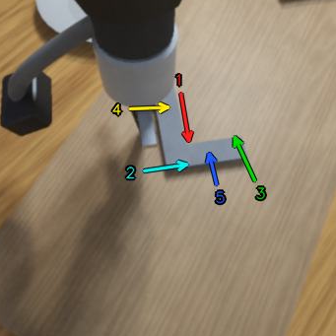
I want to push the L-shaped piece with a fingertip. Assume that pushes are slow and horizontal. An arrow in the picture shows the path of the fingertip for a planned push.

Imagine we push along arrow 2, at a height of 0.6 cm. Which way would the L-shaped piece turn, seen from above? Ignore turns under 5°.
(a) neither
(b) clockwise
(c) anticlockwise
c
